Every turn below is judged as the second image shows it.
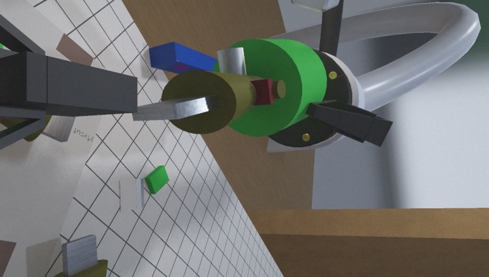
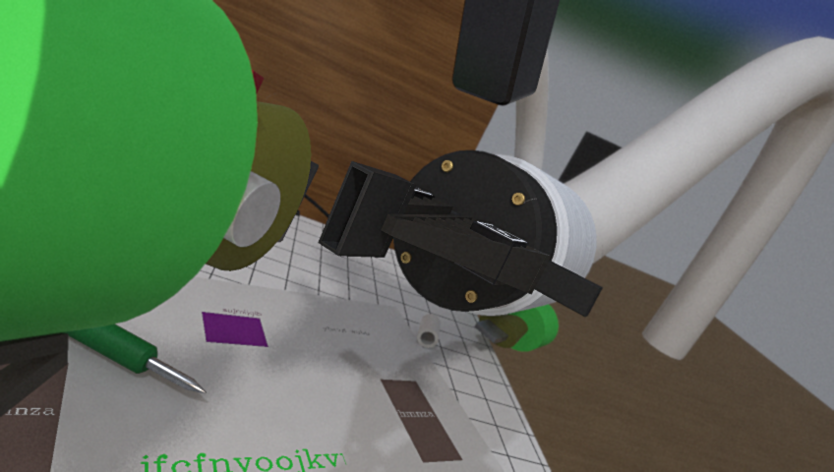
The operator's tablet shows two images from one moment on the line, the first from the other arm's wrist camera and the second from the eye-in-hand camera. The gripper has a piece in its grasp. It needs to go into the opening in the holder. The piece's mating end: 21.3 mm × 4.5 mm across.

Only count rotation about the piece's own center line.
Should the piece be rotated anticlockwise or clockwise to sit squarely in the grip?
anticlockwise
